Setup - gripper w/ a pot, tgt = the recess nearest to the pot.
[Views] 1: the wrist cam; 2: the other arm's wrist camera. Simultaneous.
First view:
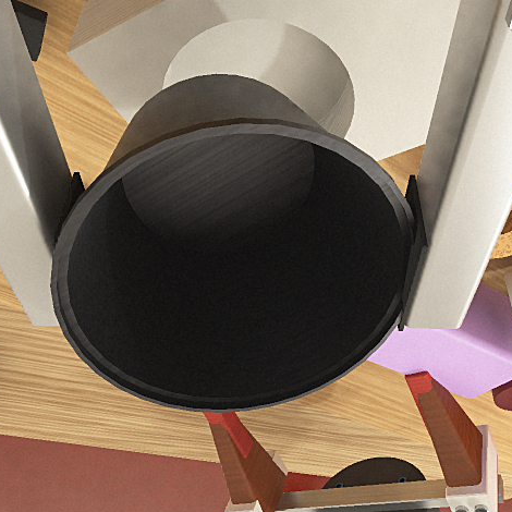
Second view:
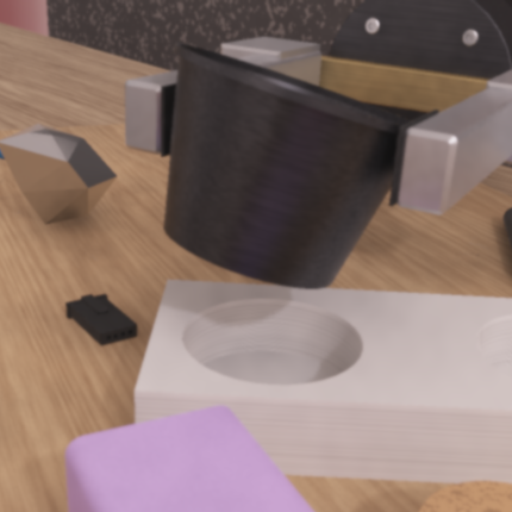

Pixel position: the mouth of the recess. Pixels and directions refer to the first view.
(258, 109)
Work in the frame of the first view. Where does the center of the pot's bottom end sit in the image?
(220, 172)
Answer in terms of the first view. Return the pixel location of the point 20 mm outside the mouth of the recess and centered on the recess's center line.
(256, 162)
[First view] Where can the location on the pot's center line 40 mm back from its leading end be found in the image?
(241, 278)
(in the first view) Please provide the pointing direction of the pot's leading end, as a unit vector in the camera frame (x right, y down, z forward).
[-0.17, -0.64, 0.74]
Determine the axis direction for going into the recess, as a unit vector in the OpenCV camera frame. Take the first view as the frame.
[0.00, -0.81, 0.58]
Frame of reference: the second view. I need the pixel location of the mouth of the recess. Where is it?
(273, 337)
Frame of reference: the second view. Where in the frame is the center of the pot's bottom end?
(249, 251)
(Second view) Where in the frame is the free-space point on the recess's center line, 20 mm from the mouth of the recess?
(277, 270)
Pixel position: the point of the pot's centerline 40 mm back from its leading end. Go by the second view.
(298, 104)
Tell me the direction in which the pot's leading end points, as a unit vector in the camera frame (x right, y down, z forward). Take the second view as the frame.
[-0.31, 0.90, 0.29]
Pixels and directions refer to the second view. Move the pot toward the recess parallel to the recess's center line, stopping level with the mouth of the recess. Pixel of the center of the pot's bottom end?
(245, 329)
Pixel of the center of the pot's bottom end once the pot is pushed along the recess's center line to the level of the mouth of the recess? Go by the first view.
(225, 109)
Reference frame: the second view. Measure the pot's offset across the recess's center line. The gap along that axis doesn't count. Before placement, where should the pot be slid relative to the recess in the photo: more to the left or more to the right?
It should be slid more to the right.
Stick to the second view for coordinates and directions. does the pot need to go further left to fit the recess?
no
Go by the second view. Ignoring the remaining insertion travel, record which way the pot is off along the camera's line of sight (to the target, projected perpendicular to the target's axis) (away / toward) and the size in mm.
Away, 3.7 mm
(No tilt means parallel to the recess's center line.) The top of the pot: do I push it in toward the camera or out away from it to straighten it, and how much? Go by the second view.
In toward the camera, 7 degrees
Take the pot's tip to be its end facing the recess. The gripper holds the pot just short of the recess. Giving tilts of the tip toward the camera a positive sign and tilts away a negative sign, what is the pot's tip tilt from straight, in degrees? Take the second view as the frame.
+7°
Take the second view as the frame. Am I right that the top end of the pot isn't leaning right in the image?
No
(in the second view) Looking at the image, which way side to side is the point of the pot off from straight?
Left
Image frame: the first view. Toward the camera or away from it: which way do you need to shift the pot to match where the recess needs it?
Toward
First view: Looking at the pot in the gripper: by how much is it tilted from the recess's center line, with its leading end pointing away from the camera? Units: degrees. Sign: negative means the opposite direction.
+14
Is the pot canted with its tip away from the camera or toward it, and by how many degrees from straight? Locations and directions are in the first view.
Tip away from the camera, 14°
